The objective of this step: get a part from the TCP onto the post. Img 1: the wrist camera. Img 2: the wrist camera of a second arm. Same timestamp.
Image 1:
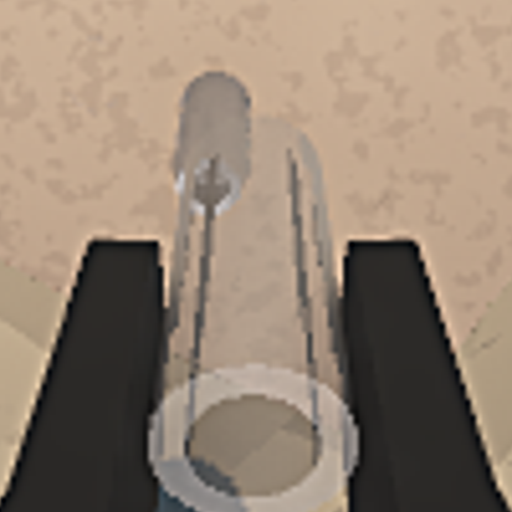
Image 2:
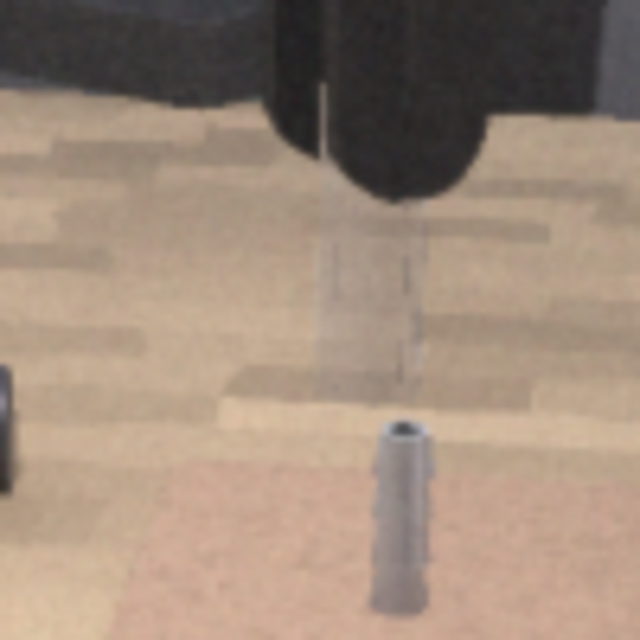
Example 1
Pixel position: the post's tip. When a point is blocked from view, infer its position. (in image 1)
(209, 187)
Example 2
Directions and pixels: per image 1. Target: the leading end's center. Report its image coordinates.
(252, 175)
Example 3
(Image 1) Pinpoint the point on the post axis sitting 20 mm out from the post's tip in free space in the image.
(201, 281)
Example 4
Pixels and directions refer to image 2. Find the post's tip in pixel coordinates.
(405, 429)
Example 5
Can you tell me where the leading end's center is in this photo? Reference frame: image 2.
(367, 389)
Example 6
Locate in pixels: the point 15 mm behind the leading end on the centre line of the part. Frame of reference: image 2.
(371, 276)
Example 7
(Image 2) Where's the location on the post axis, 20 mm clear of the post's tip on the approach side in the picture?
(410, 278)
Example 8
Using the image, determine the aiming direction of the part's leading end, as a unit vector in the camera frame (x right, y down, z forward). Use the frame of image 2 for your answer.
[-0.03, 0.88, 0.48]
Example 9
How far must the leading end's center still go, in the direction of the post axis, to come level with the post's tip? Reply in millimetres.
4.3 mm
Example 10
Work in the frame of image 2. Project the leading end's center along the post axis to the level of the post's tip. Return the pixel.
(366, 421)
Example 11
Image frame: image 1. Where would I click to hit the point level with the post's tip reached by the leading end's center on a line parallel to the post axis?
(252, 158)
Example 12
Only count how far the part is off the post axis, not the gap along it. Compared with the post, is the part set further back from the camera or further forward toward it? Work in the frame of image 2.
Further back
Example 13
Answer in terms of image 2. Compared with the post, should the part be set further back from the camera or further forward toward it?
Further forward
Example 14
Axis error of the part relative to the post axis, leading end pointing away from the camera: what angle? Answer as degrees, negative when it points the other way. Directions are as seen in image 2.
0.0
